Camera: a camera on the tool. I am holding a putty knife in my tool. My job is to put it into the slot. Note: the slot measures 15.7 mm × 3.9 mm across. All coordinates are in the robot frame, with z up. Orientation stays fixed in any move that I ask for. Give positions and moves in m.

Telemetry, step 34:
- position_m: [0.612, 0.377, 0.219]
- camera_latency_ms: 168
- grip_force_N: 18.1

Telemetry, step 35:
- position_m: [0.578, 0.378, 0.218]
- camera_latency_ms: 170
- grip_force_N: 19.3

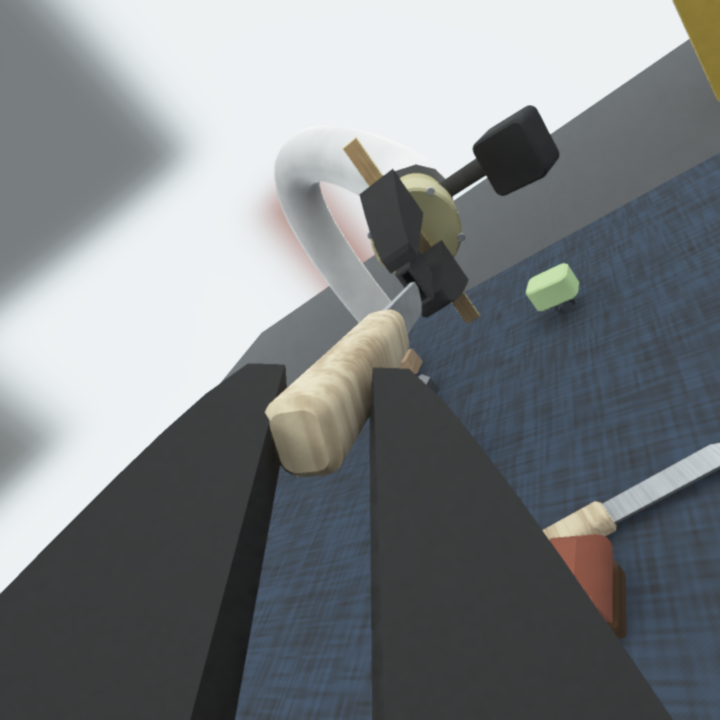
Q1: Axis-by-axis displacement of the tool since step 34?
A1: [-0.034, 0.001, -0.001]
